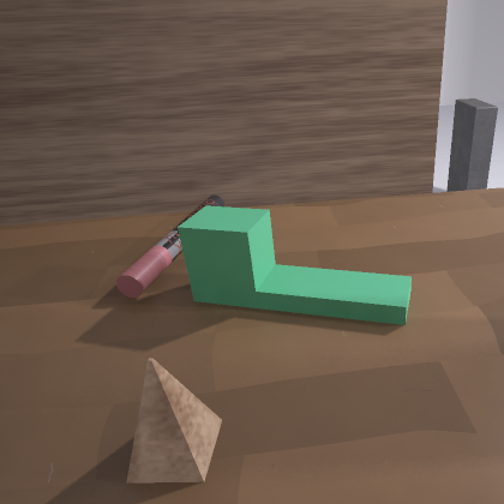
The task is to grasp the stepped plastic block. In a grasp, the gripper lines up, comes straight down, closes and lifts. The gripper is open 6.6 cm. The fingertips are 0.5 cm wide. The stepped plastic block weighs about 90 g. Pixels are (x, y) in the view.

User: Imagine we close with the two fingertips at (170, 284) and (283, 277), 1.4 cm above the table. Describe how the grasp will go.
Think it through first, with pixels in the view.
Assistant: Way in: clear.
The fingers overlap it by 3.5 cm from their tips.
Width at the pads: 4.4 cm
Once gripped, the pads press on it about 10° from head-on.
Weight: about 90 g
Center of mass: (265, 267), 2.8 cm horizontally from the middle of where it's gripped
The pads can hold that.
Answer: It's held firmly, and lifts cleanly.
